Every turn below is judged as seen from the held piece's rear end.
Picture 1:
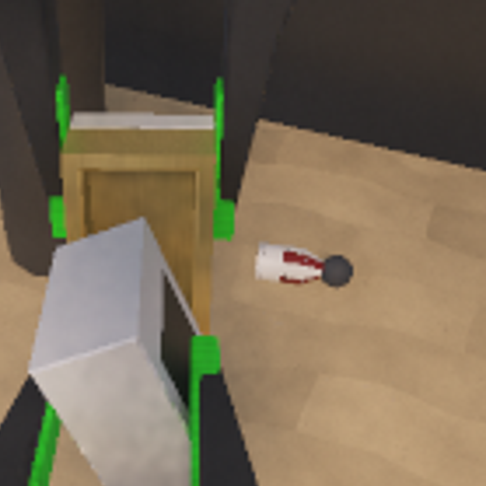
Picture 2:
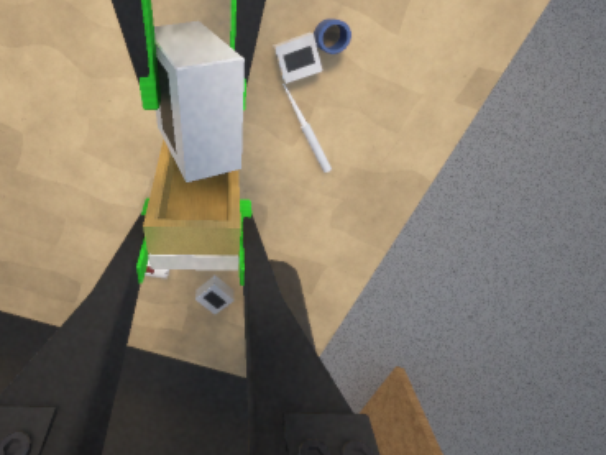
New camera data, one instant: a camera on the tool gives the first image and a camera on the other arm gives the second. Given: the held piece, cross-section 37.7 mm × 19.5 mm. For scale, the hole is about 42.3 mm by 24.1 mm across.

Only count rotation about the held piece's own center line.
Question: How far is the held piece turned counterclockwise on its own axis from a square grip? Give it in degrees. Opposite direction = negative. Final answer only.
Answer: 22
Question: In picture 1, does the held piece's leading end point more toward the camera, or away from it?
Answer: Away
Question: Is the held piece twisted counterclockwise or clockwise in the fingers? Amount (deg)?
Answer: 22 degrees counterclockwise
